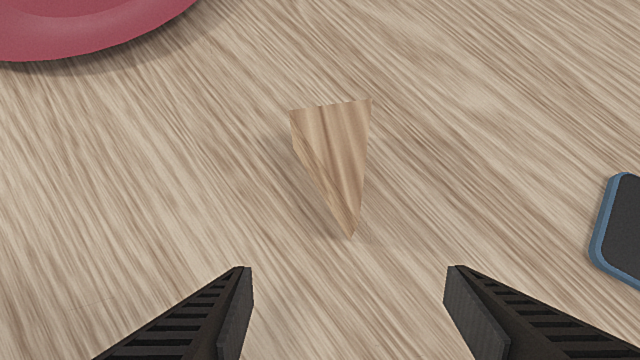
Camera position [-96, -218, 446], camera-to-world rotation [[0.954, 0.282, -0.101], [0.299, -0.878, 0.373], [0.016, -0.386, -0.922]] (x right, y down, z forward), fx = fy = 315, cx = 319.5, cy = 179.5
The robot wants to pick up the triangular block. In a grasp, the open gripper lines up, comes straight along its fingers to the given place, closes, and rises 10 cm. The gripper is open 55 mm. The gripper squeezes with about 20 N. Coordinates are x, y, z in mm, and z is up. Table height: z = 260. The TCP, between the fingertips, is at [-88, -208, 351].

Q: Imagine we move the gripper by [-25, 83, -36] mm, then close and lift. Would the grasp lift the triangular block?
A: No
